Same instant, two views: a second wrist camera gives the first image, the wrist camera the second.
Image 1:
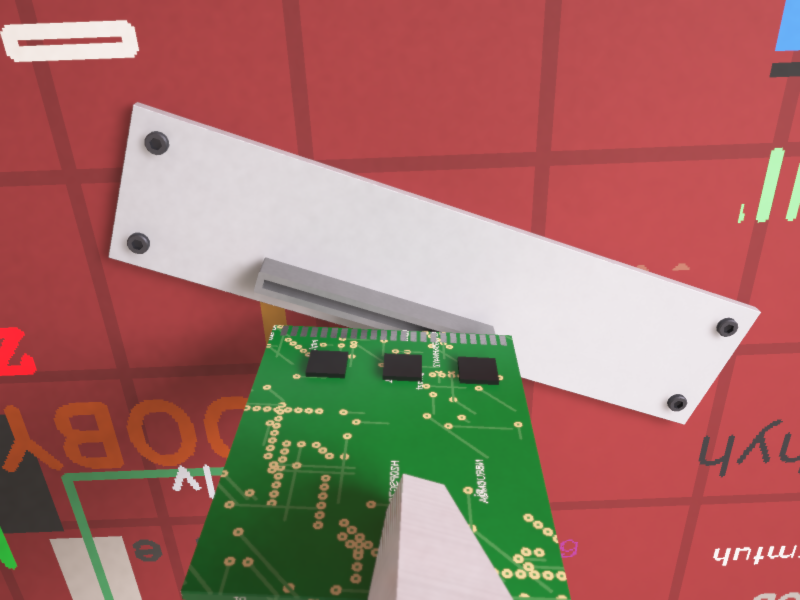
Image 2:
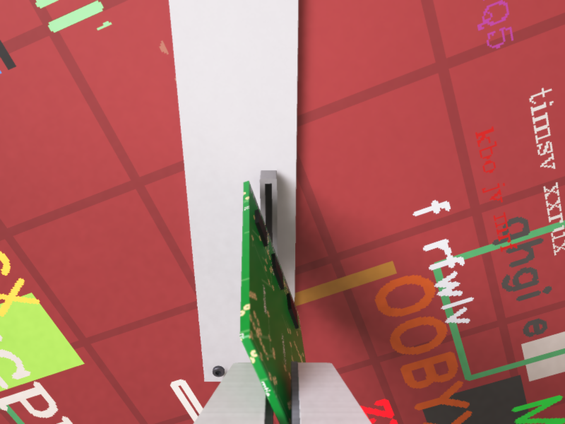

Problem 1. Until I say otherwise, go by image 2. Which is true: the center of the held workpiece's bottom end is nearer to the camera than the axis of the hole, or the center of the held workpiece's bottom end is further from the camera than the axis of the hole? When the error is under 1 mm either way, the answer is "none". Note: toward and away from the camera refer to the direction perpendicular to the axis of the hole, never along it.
nearer
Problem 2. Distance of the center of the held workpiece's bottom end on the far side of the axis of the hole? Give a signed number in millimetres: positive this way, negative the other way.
-3.4
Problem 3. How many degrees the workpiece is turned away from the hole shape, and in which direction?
17° counterclockwise
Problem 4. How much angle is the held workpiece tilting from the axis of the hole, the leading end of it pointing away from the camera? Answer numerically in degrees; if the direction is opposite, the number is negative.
-1
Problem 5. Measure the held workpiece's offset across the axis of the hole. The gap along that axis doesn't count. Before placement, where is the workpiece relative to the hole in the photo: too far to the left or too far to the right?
It's too far to the right.
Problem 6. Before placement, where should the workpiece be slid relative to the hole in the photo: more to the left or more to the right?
It should be slid more to the left.
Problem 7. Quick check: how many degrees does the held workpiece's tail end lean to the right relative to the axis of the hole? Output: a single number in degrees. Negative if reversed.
3
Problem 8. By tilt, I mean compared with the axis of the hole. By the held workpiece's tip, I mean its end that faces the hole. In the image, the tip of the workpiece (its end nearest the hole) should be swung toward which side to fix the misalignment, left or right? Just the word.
right
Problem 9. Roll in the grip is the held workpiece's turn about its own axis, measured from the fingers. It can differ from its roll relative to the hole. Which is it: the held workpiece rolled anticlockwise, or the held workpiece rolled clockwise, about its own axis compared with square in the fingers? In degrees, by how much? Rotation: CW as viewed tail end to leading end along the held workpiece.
anticlockwise, 17°
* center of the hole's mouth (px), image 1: (379, 318)
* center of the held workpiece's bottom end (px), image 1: (392, 332)
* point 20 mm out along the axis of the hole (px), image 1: (378, 372)
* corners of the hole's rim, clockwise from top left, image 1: (265, 279), (489, 346), (485, 353), (262, 288)
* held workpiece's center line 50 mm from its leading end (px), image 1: (381, 527)
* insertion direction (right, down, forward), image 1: [-0.02, -0.46, 0.89]
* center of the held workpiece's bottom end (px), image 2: (273, 252)
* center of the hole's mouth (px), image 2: (269, 258)
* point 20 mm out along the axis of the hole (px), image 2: (268, 297)
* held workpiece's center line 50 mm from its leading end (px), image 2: (285, 383)
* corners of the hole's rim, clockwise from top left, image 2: (264, 183), (271, 183), (273, 323), (267, 323)
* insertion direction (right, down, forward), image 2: [-0.01, -0.42, 0.91]
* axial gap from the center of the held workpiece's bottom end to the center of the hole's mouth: 2.3 mm
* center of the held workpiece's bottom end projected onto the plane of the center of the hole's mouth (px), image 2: (273, 249)
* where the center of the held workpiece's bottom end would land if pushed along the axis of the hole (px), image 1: (392, 327)
